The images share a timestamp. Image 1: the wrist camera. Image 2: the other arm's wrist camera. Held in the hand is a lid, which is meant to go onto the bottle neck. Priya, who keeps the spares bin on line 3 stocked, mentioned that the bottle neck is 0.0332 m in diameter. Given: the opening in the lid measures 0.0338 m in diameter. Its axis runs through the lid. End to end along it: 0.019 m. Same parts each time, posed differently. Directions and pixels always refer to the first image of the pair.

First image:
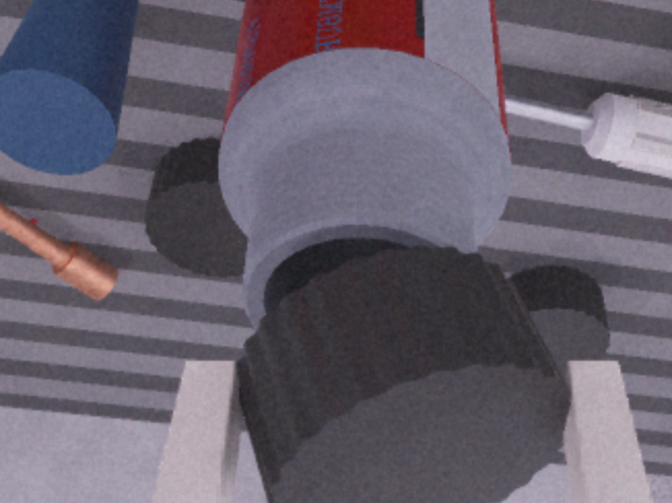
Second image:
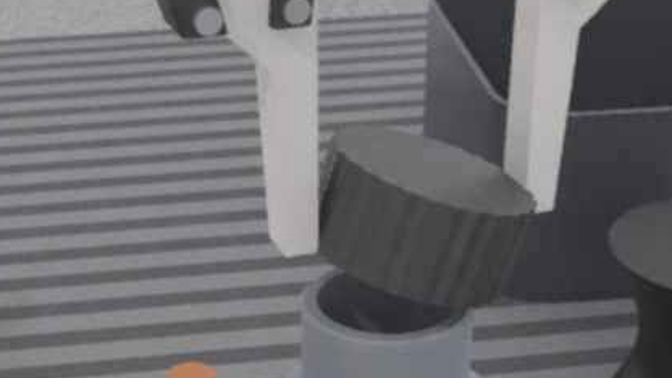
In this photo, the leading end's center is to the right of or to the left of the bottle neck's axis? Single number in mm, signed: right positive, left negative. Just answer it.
+2.9
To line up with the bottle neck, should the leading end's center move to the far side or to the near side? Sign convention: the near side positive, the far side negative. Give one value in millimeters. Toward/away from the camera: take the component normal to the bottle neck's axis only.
-0.2
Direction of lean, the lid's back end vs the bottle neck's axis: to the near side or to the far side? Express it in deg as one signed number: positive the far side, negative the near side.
+0.4
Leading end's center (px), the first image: (380, 351)
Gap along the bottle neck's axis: 8.1 mm

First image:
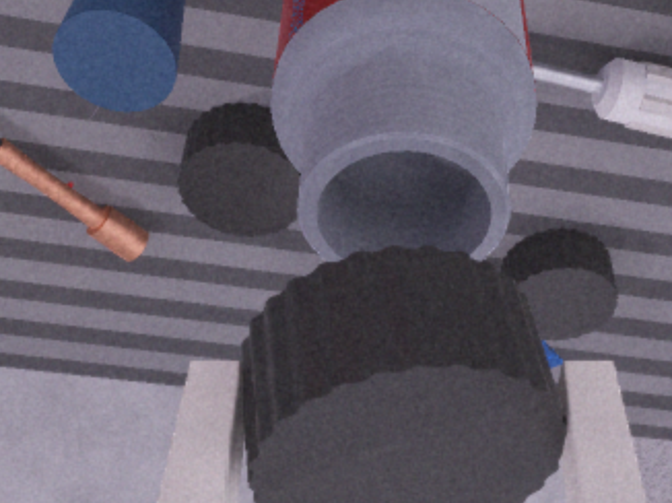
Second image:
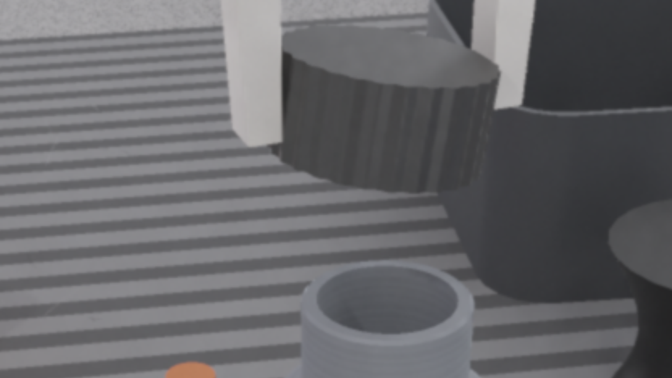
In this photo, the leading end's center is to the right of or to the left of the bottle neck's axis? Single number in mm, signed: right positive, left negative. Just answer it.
-2.1
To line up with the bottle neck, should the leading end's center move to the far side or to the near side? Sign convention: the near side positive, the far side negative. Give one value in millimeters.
-3.2
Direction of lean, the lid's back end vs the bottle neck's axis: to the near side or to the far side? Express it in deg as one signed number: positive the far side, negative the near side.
-1.8
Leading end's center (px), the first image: (389, 351)
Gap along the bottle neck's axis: 28.7 mm

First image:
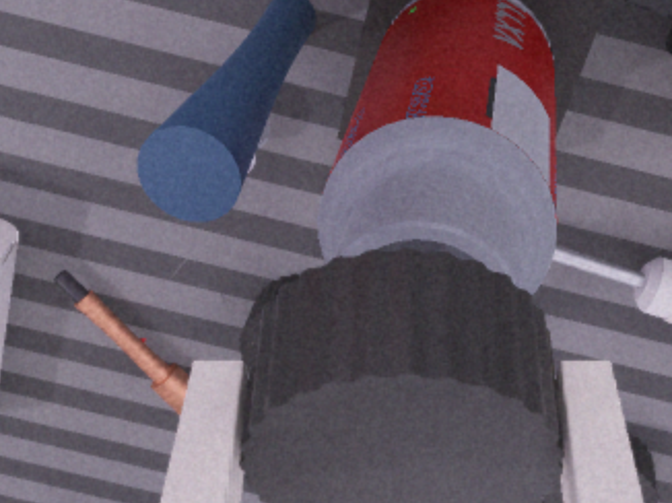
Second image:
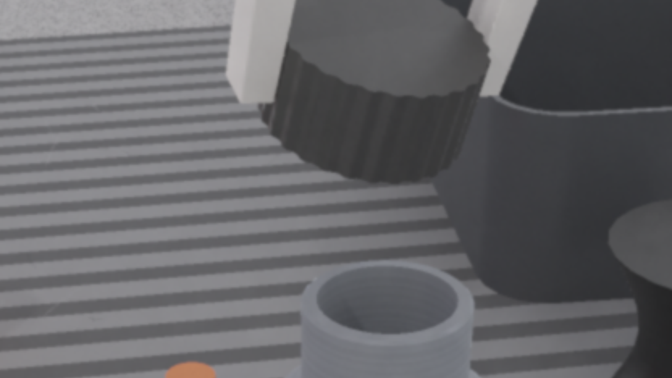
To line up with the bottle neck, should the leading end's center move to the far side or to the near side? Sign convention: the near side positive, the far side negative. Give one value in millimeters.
-14.5
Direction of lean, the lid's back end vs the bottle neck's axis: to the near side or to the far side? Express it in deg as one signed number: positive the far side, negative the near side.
+14.4
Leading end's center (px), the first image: (401, 349)
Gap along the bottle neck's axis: 31.0 mm
